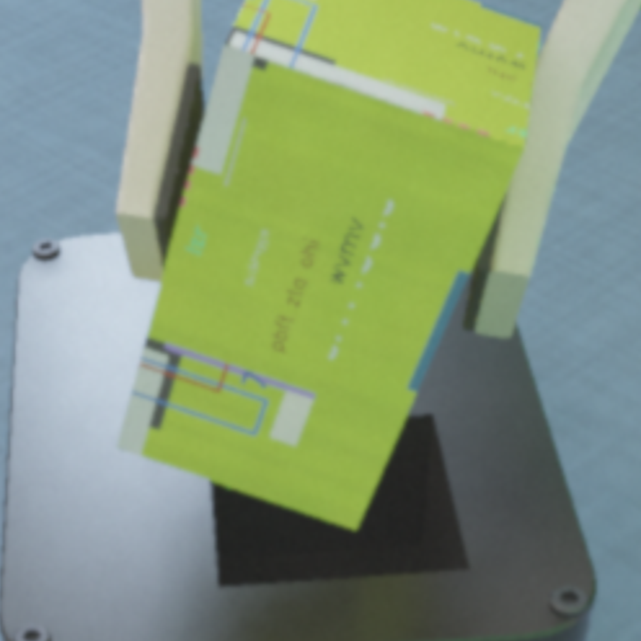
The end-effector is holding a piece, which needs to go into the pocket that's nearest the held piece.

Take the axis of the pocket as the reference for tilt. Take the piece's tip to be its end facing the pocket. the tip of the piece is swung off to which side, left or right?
left

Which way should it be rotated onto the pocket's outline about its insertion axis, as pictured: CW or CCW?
CCW

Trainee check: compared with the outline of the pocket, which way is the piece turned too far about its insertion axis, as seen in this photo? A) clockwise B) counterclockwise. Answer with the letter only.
A

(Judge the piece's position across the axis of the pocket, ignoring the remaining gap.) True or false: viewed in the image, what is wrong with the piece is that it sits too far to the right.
False
